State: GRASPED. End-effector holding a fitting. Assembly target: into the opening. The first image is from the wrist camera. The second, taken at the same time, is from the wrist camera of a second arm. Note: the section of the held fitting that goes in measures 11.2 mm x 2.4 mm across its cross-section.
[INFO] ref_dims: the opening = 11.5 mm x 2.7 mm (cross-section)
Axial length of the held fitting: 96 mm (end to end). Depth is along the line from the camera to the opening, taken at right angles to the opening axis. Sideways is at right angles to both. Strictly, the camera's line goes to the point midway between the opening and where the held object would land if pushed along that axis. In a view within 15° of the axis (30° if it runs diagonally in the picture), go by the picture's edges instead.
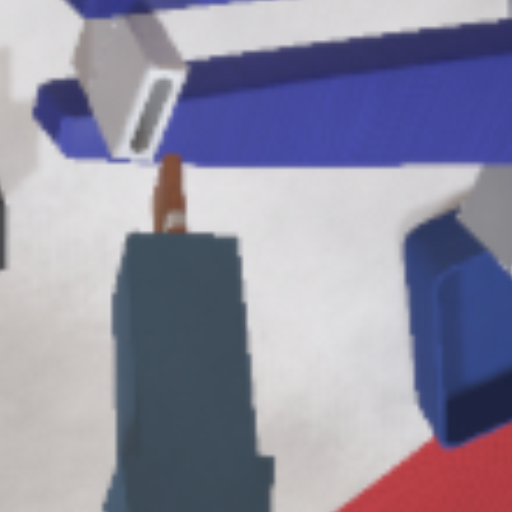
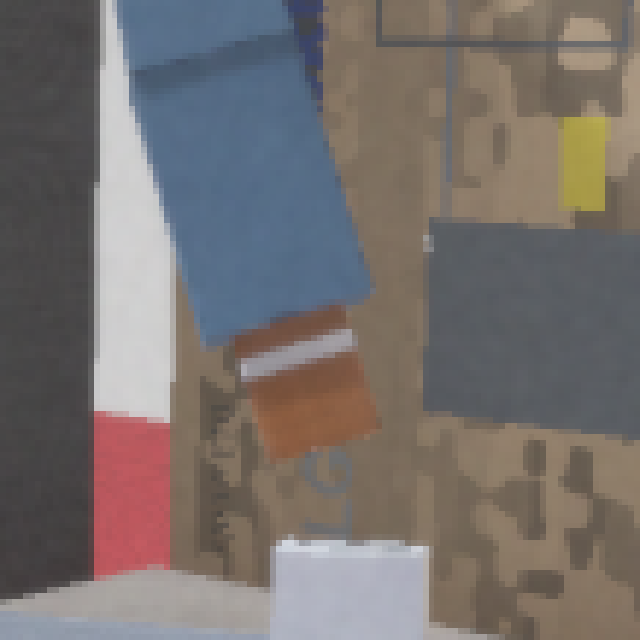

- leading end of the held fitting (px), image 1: [166, 178]
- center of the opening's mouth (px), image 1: [150, 115]
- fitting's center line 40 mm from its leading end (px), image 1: [185, 497]
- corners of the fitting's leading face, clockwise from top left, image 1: [162, 153], [182, 153], [169, 202], [150, 202]
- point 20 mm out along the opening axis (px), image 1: [200, 217]
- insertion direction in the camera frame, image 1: [-0.15, -0.69, 0.70]
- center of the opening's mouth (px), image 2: [352, 546]
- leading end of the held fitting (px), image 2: [326, 447]
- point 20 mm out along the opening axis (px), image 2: [358, 336]
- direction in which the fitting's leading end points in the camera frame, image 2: [0.30, 0.95, -0.10]
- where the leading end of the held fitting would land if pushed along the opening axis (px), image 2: [324, 544]
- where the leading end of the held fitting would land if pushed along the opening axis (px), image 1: [144, 133]
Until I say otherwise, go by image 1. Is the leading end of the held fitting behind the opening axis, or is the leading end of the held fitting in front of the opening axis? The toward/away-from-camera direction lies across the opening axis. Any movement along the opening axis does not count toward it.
behind
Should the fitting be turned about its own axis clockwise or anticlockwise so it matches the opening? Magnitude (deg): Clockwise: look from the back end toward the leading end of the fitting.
clockwise, 15°
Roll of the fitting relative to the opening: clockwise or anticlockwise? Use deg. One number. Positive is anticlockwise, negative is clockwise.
15
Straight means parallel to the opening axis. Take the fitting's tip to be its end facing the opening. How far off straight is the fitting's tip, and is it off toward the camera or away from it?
12°, toward the camera
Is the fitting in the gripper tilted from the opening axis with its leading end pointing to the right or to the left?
right
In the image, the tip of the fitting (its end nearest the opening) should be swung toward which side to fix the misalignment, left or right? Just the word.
left
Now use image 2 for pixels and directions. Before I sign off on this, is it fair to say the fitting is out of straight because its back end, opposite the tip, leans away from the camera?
Yes
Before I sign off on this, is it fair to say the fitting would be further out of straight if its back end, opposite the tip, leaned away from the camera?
Yes
